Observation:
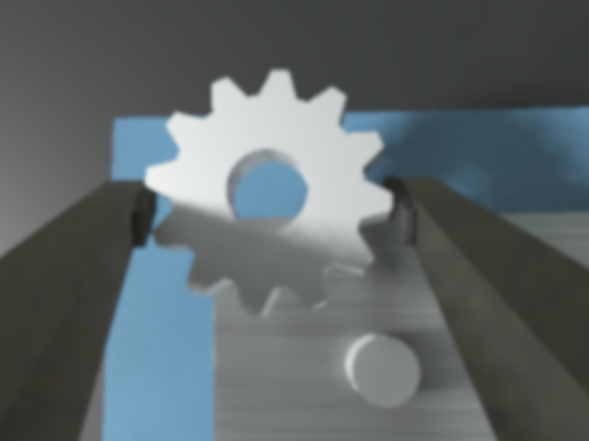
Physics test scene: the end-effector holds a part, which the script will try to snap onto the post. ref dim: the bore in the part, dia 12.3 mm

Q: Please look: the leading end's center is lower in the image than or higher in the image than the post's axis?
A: higher
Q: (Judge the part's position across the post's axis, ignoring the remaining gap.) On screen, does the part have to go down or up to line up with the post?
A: Down
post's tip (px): (385,371)
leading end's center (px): (273,199)
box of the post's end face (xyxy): [351, 337, 419, 407]
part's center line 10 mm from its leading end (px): (267,190)
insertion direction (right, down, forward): [0.07, 0.24, 0.97]
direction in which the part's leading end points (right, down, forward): [0.11, 0.23, 0.97]
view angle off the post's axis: 6°
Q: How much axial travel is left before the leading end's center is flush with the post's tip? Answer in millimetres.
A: Unclear when looking along the axis: probably 0 to 16 mm. A side view would settle it.
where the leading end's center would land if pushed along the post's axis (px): (275,209)
